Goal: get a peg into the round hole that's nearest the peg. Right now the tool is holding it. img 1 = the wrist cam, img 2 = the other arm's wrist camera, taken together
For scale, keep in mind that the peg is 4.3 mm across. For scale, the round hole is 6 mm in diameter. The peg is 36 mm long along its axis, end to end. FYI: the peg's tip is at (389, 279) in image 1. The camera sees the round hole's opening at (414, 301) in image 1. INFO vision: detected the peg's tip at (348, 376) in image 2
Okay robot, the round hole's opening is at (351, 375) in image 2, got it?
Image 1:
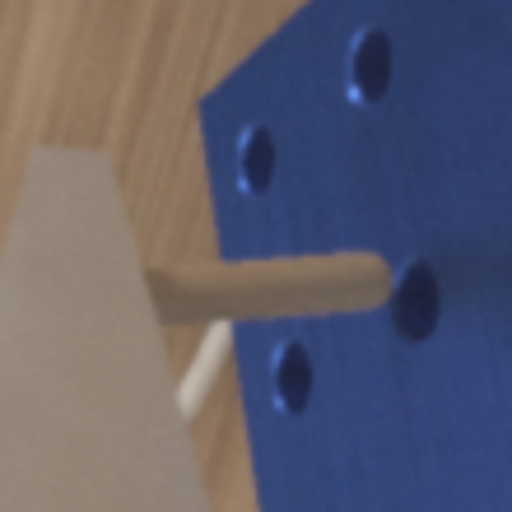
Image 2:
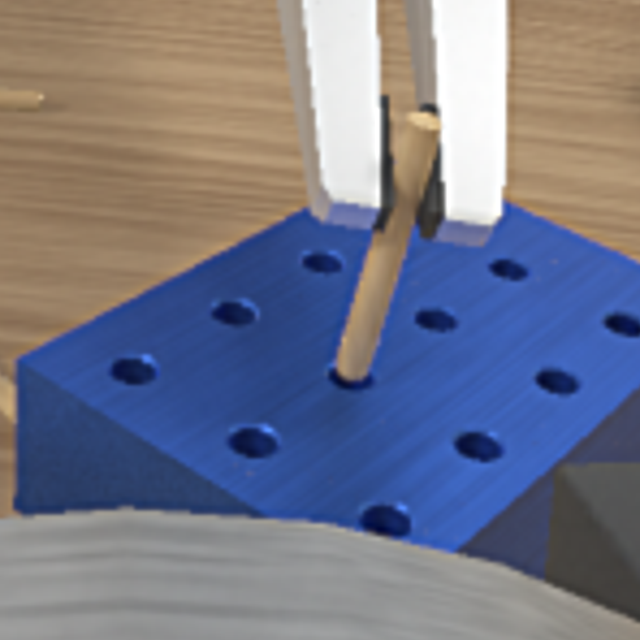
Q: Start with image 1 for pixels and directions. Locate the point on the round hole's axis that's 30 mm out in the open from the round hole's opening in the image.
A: (50, 290)
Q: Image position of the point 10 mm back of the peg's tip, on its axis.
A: (271, 288)
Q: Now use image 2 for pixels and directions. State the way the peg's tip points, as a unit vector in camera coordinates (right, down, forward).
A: [-0.17, 0.84, 0.52]
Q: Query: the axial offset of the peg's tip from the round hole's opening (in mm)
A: 1.3 mm
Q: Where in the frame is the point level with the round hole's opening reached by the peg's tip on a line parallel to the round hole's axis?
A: (347, 384)
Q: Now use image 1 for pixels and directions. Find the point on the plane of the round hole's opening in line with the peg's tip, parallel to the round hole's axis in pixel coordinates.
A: (403, 279)
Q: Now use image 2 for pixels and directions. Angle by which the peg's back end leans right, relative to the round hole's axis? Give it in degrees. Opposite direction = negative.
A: 6
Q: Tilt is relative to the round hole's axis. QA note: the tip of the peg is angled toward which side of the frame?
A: Left
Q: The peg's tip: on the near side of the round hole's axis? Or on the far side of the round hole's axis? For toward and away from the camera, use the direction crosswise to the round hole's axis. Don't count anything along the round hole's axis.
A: near side
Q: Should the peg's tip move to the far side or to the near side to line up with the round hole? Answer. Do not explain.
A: far side
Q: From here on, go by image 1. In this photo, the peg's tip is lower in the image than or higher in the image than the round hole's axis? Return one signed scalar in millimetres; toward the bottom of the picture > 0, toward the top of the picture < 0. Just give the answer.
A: -1.6
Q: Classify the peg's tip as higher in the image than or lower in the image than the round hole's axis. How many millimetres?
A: higher, 1.6 mm
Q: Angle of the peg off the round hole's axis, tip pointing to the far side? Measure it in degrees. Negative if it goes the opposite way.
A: -3
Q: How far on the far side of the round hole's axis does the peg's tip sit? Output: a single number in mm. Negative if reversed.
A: 1.5
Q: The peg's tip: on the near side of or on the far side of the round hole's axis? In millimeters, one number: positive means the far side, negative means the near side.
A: 1.5
